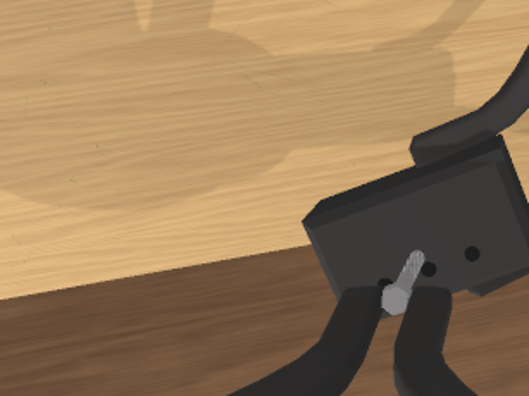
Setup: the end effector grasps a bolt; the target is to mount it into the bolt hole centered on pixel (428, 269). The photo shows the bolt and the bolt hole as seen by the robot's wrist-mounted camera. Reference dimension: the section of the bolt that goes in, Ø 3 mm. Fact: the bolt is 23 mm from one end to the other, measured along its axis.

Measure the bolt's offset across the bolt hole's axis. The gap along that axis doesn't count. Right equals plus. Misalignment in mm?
-2.9 mm
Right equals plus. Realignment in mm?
2.9 mm
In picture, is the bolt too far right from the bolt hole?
No
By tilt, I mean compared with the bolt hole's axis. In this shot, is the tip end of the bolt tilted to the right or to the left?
It's tilted to the right.
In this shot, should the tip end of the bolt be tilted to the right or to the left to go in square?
It should be tilted to the left.
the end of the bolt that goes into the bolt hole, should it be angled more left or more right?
left
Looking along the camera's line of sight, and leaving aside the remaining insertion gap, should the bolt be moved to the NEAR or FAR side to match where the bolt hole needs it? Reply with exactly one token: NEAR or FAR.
FAR
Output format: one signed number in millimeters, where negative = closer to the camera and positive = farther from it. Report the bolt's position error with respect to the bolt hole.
-6.0
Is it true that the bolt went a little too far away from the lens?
No
